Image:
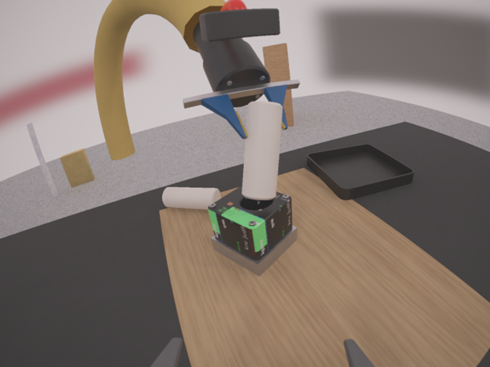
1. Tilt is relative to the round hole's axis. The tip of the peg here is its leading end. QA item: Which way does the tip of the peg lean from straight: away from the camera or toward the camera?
The tip leans 18° toward the camera.
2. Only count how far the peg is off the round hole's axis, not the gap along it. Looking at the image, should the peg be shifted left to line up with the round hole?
Yes
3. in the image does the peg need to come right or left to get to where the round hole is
left
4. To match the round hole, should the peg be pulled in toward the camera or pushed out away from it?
Pushed out
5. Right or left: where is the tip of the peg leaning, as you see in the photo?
left
